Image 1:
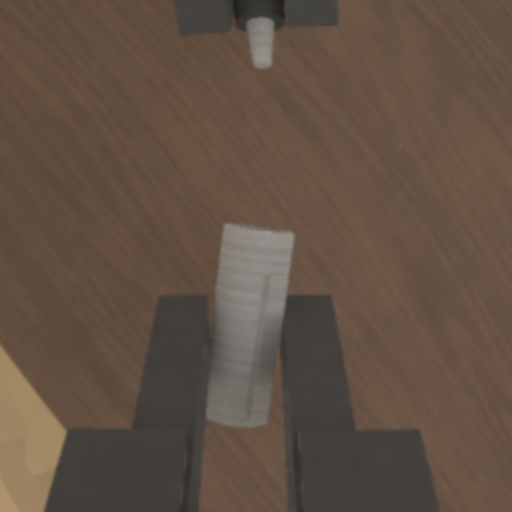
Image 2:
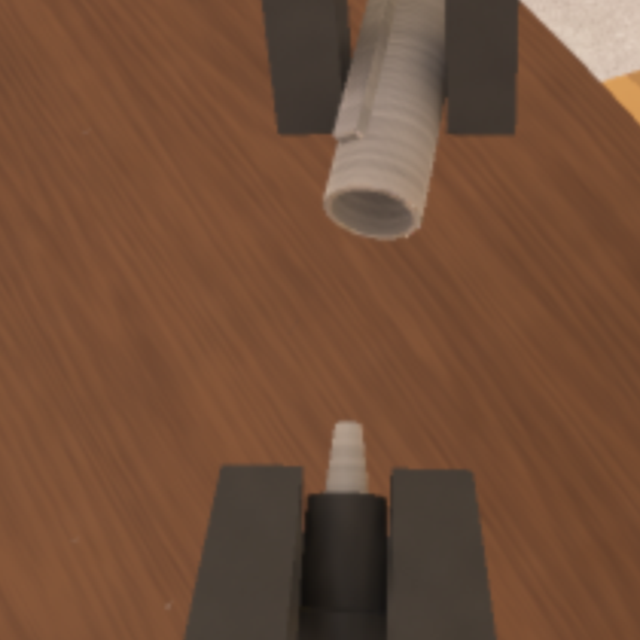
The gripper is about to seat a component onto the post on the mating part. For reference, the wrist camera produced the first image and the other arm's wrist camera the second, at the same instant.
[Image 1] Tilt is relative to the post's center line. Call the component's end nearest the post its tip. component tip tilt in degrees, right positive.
9
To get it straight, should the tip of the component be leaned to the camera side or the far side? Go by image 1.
Lean it 9° to the far side.
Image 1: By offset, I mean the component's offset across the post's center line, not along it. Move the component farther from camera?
No
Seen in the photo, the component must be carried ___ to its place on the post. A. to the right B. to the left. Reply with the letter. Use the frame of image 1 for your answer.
A
